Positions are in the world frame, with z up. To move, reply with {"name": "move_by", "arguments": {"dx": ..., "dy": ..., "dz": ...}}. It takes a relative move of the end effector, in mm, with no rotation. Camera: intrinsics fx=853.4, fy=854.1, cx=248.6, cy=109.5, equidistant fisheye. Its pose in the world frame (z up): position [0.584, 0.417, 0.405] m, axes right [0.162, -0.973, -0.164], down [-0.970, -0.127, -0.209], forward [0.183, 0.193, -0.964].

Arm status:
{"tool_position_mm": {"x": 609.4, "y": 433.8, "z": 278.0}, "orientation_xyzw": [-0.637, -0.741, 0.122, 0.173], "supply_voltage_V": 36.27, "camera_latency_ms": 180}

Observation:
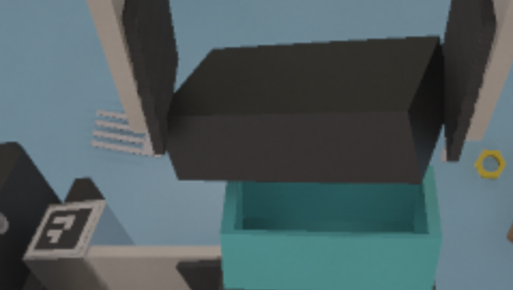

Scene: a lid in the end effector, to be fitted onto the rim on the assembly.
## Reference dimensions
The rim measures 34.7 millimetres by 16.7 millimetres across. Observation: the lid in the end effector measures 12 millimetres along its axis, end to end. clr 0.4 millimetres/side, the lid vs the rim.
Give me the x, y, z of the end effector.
{"x": 609.4, "y": 433.8, "z": 278.0}
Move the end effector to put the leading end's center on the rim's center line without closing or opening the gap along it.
{"name": "move_by", "arguments": {"dx": -1.1, "dy": -3.1, "dz": 0.9}}
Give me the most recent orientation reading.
[-0.637, -0.741, 0.122, 0.173]
